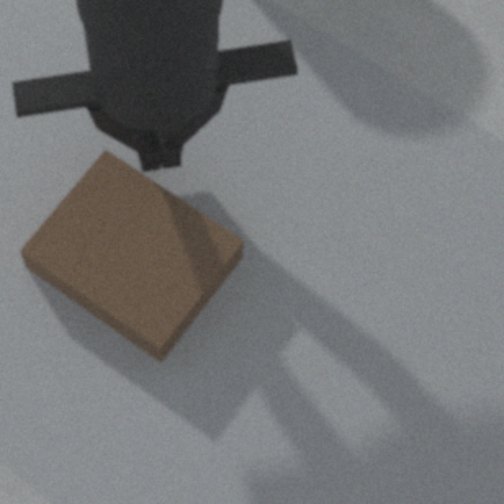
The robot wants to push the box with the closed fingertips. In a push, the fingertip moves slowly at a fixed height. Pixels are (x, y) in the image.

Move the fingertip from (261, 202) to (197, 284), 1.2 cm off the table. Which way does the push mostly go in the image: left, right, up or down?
down

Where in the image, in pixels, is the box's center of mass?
(132, 254)

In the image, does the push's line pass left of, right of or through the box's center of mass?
Right of it

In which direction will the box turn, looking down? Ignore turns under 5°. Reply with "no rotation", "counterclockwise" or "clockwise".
clockwise
